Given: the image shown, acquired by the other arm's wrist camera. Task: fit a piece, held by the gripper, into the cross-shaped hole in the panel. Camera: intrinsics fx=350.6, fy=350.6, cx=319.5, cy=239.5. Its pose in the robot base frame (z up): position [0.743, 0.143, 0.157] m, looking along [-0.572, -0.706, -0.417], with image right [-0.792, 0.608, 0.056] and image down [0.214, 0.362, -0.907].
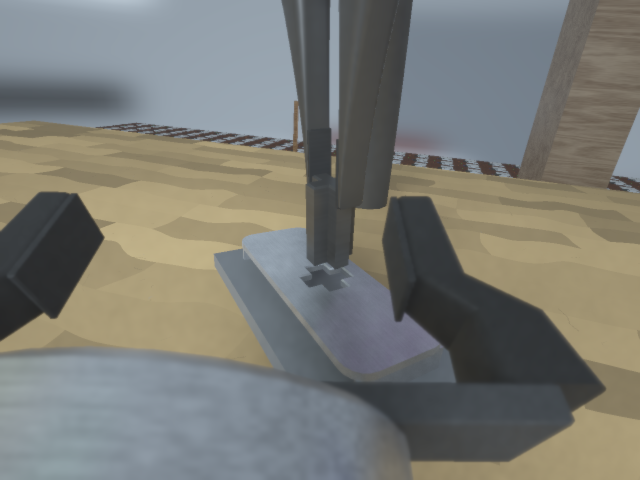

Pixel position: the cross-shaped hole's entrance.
(326, 275)
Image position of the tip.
(329, 257)
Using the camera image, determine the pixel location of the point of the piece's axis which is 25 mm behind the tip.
(330, 225)
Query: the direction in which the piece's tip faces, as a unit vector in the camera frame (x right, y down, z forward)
[-0.01, 0.86, 0.50]
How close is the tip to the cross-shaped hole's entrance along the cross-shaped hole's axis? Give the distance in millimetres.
14.4 mm
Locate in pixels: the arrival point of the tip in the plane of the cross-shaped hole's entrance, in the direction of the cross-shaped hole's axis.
(328, 275)
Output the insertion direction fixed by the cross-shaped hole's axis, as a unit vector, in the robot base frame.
[0.00, 0.00, -1.00]
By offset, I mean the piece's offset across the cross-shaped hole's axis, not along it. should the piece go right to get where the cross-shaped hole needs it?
no
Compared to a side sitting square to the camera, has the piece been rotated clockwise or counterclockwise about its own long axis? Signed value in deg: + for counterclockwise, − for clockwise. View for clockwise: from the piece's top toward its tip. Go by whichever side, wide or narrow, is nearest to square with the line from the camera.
+32
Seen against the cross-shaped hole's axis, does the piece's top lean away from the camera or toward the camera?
Toward
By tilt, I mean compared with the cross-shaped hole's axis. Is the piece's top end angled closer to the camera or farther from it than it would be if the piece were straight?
It's angled closer to the camera.
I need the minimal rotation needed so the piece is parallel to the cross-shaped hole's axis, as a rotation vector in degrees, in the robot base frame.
[3, -6, 0]
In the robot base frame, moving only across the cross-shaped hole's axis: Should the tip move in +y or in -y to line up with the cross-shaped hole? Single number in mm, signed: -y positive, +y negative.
+0.7
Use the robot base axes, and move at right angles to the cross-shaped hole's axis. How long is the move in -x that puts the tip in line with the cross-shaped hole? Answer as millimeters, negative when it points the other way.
-1.2
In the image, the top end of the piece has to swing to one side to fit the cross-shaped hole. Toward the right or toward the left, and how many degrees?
Toward the right, 2°
